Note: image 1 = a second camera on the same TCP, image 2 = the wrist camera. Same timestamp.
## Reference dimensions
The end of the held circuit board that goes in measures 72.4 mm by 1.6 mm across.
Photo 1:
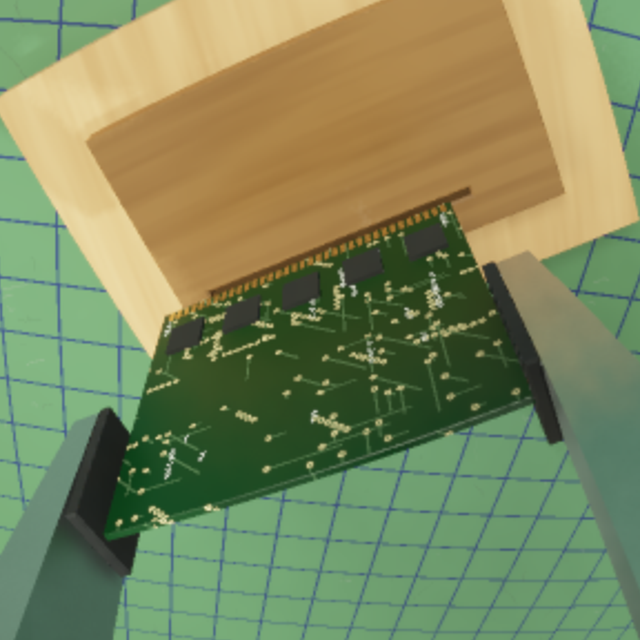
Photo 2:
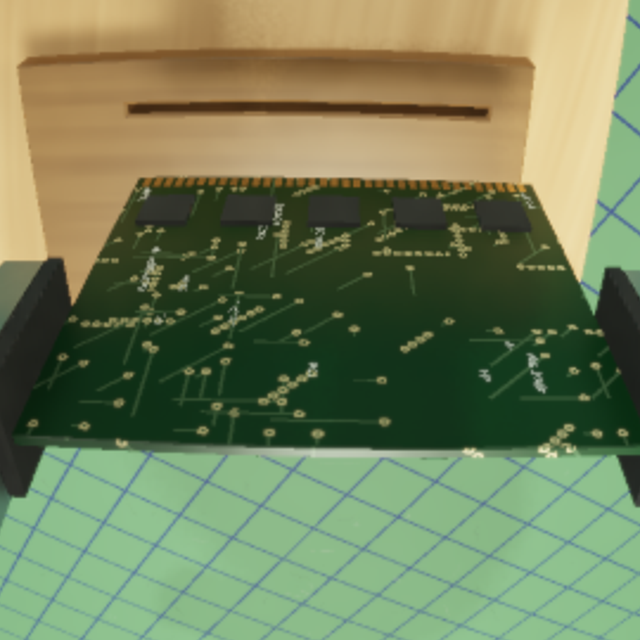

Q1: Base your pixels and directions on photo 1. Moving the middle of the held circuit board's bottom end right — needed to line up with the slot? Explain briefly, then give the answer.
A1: Leading end at (303, 263), slot at (337, 245)
Gap along the axis ≈ 18.4 mm
Pushed straight in, it lands at (303, 229)
Its miss has a component of 33.4 px left
Scale that way ≈ 3.96 px/mm
Offset = 33.4 / 3.96 = 8.4 mm
=> Yes
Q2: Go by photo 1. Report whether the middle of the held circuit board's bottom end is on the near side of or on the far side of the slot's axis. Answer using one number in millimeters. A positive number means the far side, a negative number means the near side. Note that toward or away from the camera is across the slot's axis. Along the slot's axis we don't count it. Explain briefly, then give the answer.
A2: Photo 1: leading end at (303, 263), slot at (337, 245)
Photo 2: leading end at (335, 181), slot at (306, 108)
Let g be the gap along the axis, d the offset away from photo 1's camera, and s the offset to the right in photo 1
s ≈ -8.4 mm
In photo 1 it looks 3.4 mm out along the axis: 0.45 g + 0.89 d + 0.05 s = 3.4
In photo 2 it looks 12.6 mm out along the axis: 0.33 g - 0.91 d - 0.24 s = 12.6
Solving: g = 18.3 mm, d = -5.0 mm
=> -5.0
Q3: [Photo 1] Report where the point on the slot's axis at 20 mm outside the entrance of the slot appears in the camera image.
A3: (340, 283)
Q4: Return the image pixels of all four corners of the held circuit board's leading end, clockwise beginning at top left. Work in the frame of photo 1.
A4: (170, 313), (443, 203), (445, 209), (173, 318)
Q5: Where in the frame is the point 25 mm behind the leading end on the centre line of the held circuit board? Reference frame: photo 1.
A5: (303, 321)
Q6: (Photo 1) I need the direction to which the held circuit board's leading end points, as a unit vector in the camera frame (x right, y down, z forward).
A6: [0.00, -0.48, 0.88]
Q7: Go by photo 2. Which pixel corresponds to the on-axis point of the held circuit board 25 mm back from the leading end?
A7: (334, 248)
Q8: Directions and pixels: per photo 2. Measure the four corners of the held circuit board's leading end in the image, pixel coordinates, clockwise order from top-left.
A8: (147, 176), (523, 183), (522, 191), (148, 184)
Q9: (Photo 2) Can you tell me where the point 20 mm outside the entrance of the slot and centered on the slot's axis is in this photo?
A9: (301, 145)
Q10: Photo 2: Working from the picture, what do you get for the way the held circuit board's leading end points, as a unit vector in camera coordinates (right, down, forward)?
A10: [0.00, -0.56, 0.83]
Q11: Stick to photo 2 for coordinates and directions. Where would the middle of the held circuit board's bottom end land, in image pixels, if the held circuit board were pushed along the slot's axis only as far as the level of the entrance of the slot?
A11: (336, 144)
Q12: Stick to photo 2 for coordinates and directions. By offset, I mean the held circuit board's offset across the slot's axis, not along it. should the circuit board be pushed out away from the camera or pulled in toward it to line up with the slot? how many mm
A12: pulled in toward the camera, 7.3 mm
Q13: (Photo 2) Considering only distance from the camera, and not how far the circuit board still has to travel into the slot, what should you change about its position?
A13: Move it closer to the camera
